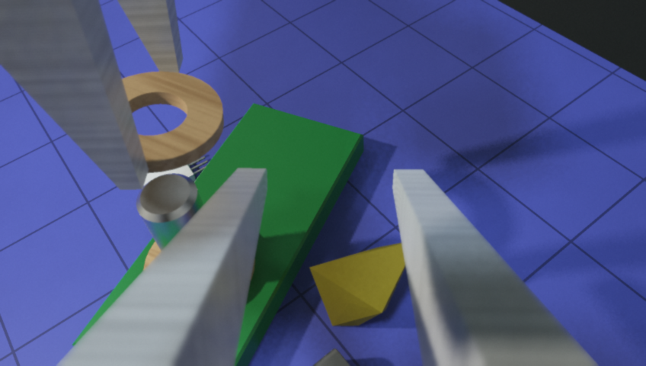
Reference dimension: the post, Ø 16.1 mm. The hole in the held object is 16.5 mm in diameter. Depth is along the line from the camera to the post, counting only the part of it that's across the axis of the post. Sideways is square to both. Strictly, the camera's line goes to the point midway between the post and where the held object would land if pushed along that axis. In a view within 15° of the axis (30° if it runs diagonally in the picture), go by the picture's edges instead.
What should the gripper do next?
Swing the held object's top 8 degrees left, pivoting on its leading end. Shift the held object 5 mm left and 12 mm closer to the camera. Then slide it straight on.
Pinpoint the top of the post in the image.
(165, 193)
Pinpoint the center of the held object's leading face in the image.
(156, 125)
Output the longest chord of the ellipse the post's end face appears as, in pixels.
52 px
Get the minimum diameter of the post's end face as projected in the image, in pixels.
38 px
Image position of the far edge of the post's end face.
(157, 176)
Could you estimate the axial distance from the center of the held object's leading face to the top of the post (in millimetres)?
12 mm
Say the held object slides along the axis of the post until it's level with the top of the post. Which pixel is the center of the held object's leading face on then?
(170, 155)
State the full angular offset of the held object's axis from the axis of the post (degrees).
8 degrees
